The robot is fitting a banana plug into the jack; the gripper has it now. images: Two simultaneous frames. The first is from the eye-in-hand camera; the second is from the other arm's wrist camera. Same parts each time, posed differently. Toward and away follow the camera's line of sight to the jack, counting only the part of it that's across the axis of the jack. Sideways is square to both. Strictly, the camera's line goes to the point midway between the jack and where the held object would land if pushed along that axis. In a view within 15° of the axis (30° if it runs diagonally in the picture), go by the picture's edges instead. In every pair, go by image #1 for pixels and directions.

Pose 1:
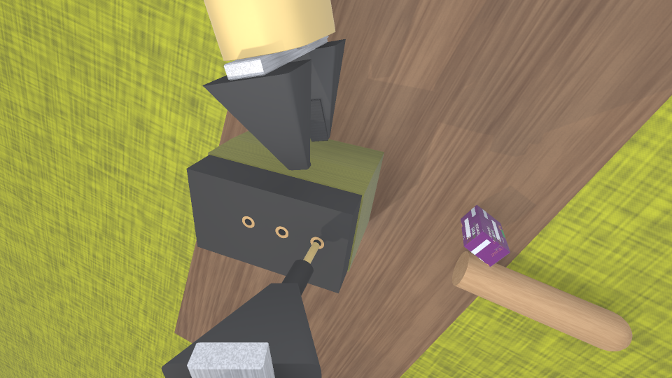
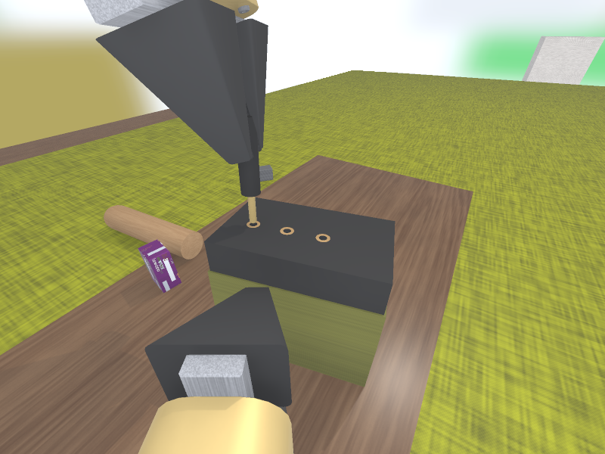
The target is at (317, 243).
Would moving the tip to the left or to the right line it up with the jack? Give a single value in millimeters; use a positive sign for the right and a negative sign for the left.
0.0

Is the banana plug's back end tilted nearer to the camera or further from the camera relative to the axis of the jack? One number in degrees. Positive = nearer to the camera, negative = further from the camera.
-0.3

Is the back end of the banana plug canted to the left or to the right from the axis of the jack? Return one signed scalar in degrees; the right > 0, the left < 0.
0.2

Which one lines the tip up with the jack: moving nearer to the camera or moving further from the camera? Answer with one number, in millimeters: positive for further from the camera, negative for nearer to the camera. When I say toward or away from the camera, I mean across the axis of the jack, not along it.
0.0

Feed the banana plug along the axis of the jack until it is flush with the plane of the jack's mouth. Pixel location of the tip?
(317, 243)

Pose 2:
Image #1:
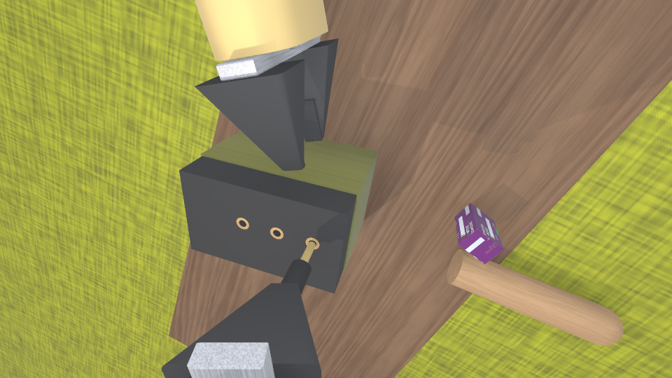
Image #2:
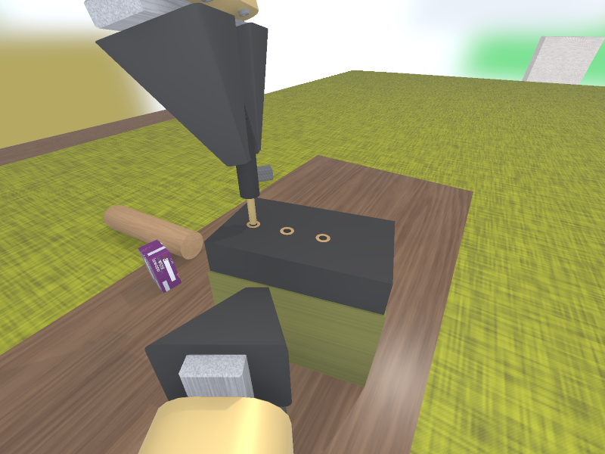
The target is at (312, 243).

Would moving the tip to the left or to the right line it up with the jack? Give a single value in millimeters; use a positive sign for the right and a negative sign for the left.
0.0

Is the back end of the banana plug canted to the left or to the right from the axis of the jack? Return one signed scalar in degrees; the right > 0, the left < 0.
2.0

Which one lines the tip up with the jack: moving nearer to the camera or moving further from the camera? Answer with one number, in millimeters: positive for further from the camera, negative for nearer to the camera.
0.0

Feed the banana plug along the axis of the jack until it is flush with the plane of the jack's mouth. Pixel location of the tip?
(312, 243)

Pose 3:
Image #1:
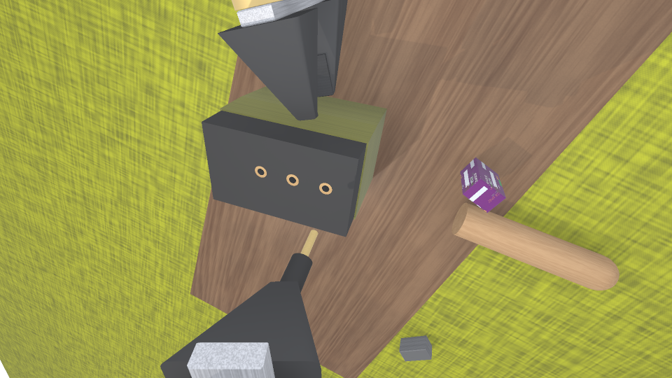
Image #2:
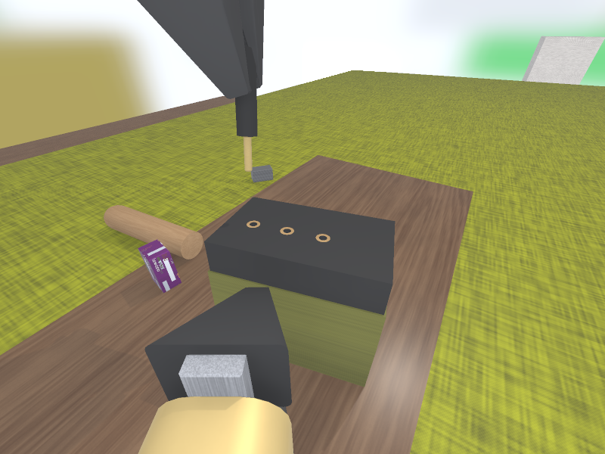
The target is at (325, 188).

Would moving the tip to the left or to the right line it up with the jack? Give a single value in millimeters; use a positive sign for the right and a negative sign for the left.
-6.3

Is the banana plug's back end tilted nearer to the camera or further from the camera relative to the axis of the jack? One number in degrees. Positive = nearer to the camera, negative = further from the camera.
-7.4

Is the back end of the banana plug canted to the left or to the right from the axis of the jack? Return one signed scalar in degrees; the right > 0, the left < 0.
3.9

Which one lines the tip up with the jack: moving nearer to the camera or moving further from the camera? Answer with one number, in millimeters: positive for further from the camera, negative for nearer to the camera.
-5.4

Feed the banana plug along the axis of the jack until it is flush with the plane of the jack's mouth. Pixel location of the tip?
(331, 200)

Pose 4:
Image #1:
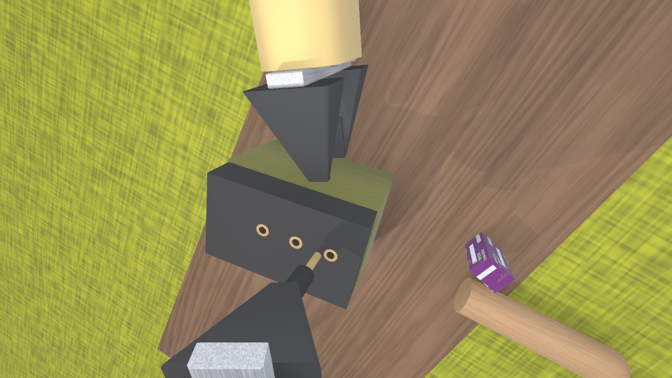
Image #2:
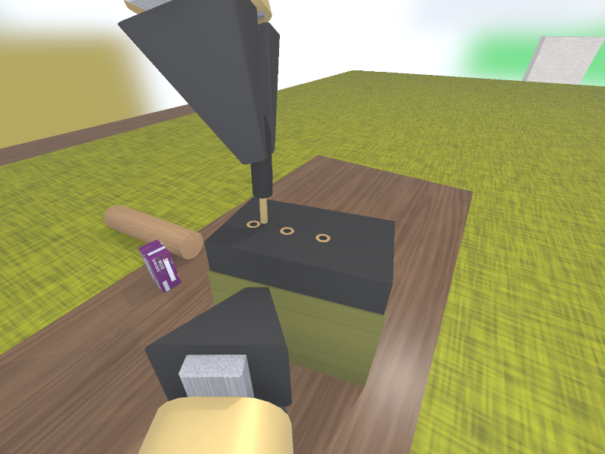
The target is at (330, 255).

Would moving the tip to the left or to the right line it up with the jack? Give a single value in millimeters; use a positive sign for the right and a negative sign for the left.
5.8

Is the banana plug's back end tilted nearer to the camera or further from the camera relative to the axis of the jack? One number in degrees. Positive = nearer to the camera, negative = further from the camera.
1.5

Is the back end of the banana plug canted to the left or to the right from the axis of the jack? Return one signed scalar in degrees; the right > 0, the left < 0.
-1.8

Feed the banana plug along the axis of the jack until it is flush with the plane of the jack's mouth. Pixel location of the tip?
(319, 252)
